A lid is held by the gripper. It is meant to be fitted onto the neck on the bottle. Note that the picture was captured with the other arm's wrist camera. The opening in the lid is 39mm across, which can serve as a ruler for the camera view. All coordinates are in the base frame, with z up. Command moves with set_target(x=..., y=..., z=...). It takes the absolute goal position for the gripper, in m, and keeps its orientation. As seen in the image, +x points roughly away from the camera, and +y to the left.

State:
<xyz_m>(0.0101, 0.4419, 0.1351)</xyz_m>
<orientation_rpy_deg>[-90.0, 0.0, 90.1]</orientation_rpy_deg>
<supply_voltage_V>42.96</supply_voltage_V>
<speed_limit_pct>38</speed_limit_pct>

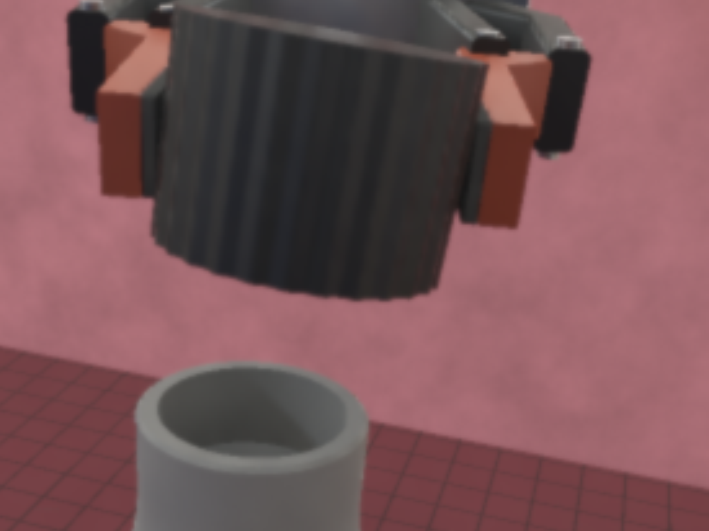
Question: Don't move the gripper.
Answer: set_target(x=0.0101, y=0.4419, z=0.1351)
